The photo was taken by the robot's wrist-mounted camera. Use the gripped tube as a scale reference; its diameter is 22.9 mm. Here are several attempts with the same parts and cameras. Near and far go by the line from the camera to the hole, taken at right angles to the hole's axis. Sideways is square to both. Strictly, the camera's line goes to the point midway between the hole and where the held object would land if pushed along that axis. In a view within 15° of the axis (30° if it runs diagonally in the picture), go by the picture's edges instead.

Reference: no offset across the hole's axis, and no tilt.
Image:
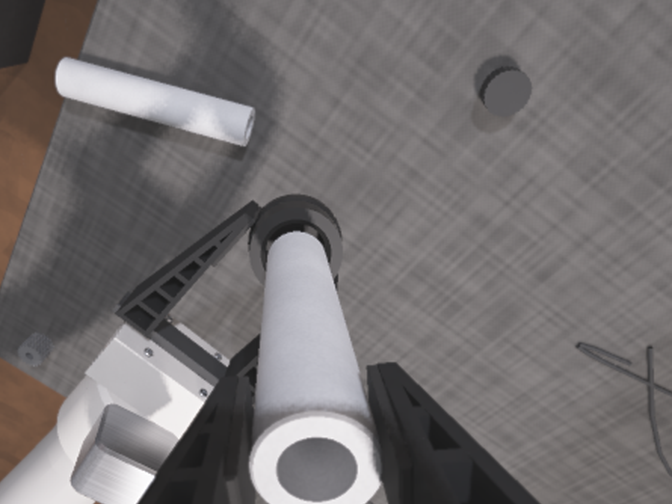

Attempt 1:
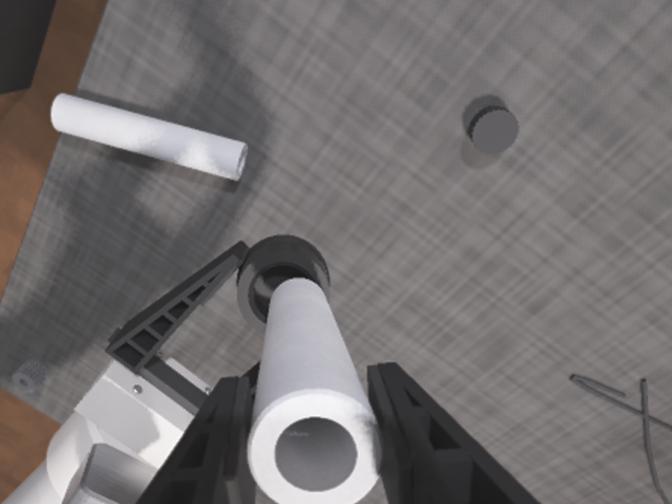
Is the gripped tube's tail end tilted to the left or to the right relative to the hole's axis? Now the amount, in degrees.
0°
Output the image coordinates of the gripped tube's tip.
(298, 306)
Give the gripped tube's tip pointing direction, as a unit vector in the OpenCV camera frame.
[0.07, -0.23, 0.97]

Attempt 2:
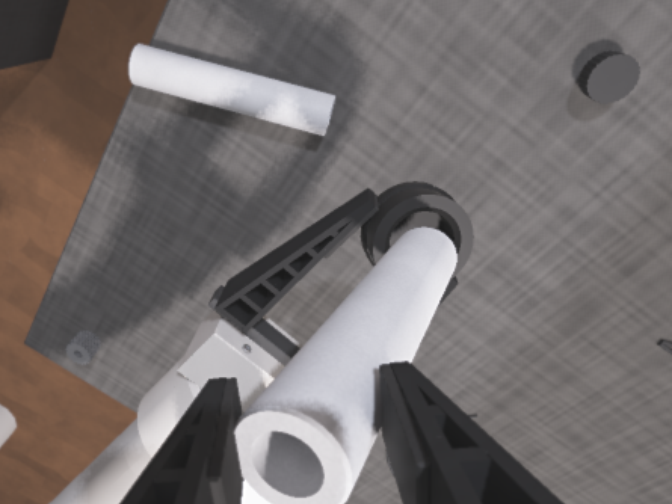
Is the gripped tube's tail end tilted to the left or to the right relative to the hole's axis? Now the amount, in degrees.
left, 25°
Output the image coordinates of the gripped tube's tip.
(423, 258)
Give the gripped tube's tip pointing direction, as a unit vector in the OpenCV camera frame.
[0.46, -0.39, 0.79]

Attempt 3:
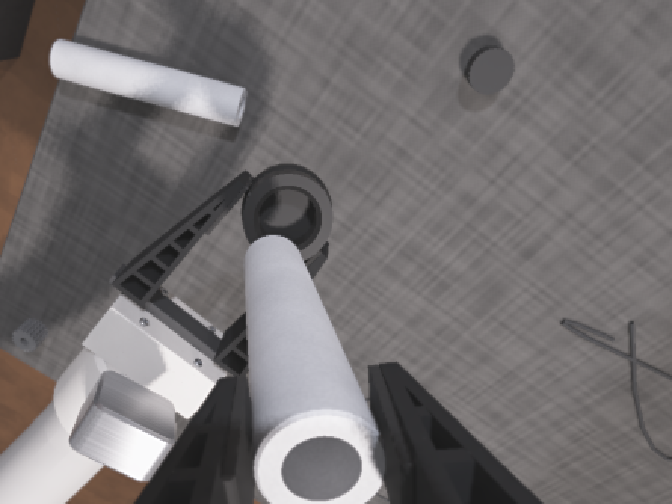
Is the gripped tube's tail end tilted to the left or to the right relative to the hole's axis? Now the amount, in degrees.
right, 4°
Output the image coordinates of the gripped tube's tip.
(272, 264)
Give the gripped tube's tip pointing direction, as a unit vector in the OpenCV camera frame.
[-0.03, -0.39, 0.92]

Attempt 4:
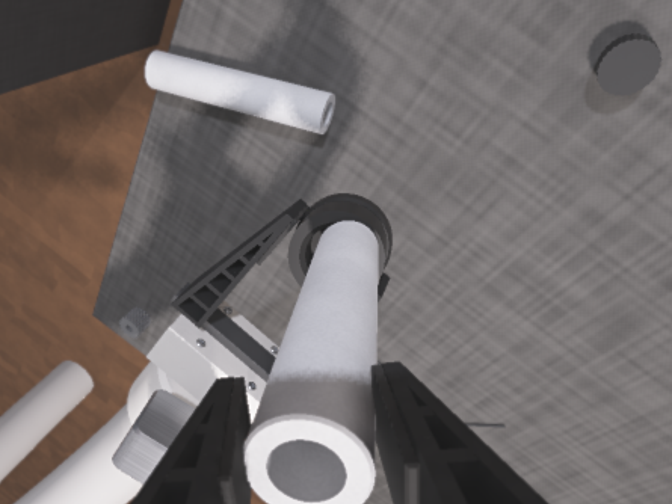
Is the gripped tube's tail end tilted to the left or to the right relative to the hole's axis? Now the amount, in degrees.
right, 4°
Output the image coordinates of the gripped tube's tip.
(347, 250)
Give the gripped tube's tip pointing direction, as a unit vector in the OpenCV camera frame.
[0.23, -0.43, 0.87]

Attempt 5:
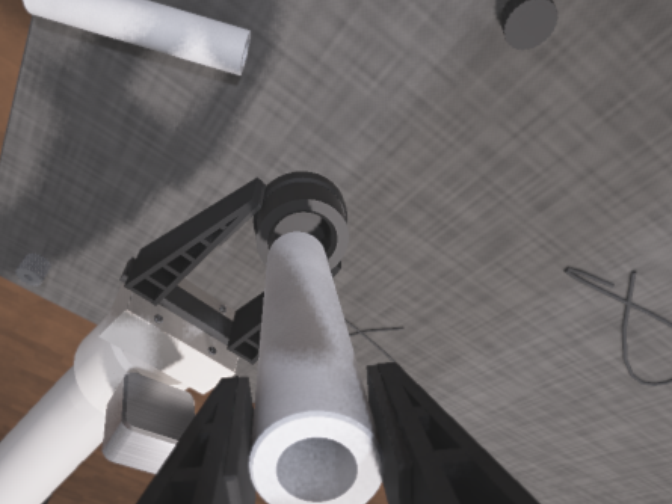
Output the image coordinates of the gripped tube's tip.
(296, 260)
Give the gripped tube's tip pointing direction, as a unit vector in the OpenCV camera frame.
[0.06, -0.40, 0.92]

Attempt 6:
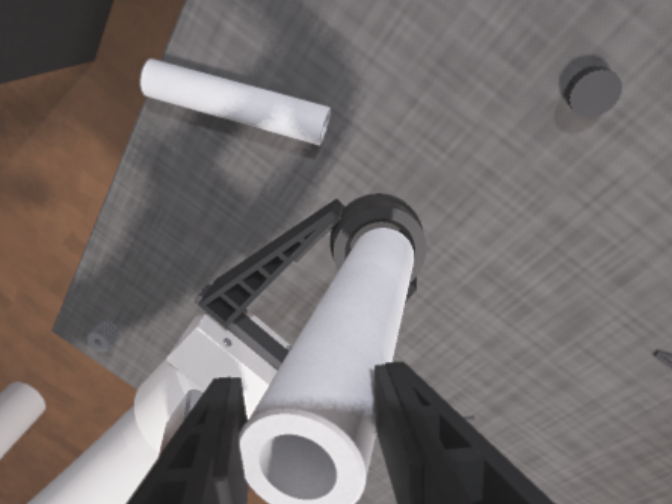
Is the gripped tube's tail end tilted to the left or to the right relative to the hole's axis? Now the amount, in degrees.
left, 11°
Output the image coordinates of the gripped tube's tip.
(382, 257)
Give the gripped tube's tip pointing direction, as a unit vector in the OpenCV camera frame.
[0.34, -0.40, 0.85]
